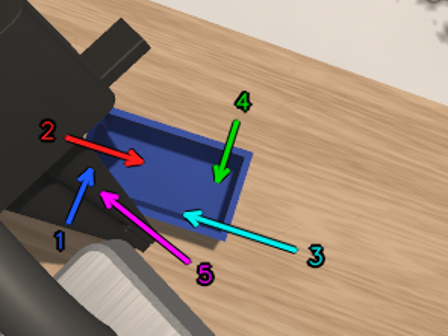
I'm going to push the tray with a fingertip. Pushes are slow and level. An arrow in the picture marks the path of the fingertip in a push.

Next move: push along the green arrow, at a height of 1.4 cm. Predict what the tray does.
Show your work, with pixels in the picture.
The push goes from [236, 122] to [218, 180].
In the picture, it goes mostly down.
The center of mass is at [164, 171].
The push's line passes right of the center of mass.
Pushing down, right of the center of mass, turns it clockwise.
Answer: It slides, and turns clockwise by about 25° (seen from above).
